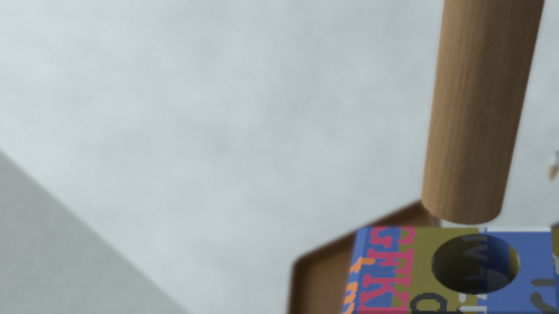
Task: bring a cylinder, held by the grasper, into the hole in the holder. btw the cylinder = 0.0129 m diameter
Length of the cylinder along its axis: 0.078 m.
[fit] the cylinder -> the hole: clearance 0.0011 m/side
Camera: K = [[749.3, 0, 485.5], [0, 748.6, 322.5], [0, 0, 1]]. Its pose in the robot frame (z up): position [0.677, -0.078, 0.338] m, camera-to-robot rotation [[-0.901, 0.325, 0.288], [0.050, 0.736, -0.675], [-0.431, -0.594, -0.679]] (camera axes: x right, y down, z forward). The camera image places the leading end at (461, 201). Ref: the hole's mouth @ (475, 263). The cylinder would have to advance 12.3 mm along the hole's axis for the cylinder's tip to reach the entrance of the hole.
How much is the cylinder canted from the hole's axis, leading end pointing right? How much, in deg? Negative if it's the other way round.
-10
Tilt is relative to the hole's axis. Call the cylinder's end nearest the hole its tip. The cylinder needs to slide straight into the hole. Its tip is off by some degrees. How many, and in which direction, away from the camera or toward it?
5 degrees, toward the camera.
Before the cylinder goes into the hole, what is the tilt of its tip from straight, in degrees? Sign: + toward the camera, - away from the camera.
+5°
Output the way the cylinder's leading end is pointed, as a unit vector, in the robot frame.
[0.57, 0.09, -0.82]
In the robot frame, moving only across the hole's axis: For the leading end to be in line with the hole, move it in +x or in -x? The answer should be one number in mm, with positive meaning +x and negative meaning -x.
-1.8
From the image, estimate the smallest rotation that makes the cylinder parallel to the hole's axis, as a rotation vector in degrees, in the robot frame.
[-5, 10, -2]
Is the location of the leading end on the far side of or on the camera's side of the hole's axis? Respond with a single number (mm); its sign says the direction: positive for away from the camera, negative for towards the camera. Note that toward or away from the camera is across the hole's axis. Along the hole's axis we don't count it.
1.0
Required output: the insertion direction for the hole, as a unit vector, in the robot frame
[0.43, 0.00, -0.90]
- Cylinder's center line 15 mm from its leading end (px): (476, 113)
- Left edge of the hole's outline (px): (431, 264)
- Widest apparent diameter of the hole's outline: 89 px
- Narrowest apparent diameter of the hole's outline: 61 px
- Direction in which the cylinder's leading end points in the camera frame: [-0.16, 0.74, 0.66]
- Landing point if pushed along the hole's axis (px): (463, 259)
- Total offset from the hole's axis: 2.2 mm
